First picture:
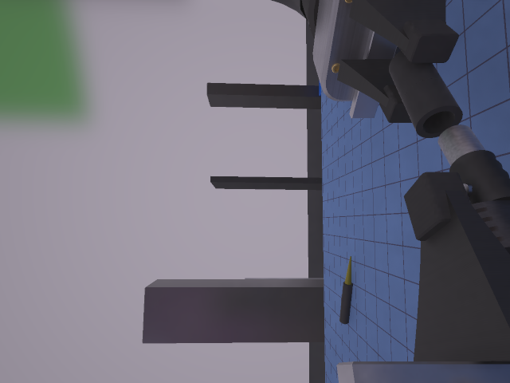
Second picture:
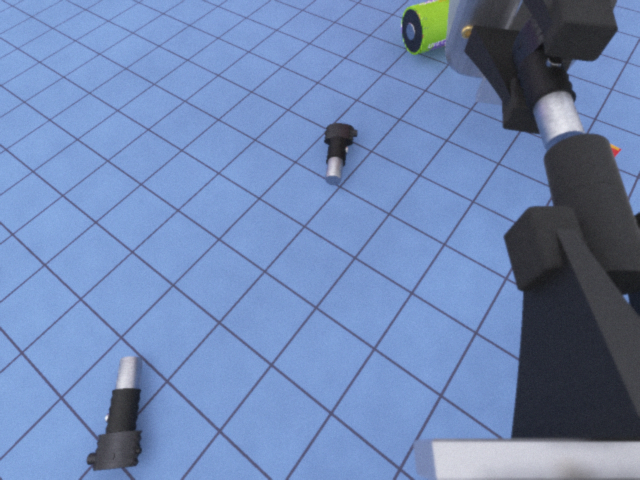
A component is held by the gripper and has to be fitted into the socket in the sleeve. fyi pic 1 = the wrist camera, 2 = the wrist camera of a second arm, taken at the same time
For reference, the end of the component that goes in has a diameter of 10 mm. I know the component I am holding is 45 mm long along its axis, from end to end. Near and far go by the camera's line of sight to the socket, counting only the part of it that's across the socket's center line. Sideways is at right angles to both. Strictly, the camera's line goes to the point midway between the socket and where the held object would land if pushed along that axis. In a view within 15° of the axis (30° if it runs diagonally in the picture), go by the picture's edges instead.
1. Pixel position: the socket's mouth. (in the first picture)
[438, 122]
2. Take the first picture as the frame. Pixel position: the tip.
[453, 136]
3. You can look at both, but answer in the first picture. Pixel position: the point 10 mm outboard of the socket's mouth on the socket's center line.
[449, 143]
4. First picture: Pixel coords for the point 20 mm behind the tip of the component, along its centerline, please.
[480, 178]
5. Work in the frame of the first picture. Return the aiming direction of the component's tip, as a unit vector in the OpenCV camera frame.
[0.05, -0.75, 0.66]
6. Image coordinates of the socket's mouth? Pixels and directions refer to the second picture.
[575, 154]
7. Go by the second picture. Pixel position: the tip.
[565, 142]
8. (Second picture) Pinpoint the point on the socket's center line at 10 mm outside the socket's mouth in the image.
[568, 126]
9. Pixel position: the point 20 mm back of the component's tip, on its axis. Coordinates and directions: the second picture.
[547, 90]
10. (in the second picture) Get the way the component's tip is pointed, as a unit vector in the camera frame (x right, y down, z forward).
[-0.02, 0.90, -0.44]
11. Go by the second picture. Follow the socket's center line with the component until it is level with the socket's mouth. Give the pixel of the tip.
[569, 161]
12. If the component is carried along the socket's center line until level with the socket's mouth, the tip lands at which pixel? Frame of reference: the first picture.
[446, 122]
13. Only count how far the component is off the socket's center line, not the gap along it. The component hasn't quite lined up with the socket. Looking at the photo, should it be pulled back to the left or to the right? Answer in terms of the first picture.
It should be pulled back to the left.
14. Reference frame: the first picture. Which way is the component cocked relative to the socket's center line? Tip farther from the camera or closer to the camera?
Farther
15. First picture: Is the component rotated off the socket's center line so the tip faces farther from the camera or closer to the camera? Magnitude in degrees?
6° farther
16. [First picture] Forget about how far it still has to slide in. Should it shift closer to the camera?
Yes
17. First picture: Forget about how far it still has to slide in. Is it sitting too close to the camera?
No
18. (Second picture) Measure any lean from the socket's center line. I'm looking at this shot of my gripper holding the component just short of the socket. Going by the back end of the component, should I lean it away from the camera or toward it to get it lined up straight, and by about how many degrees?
Away from the camera, 6°
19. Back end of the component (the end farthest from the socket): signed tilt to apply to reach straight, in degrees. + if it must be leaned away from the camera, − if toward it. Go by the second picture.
6°
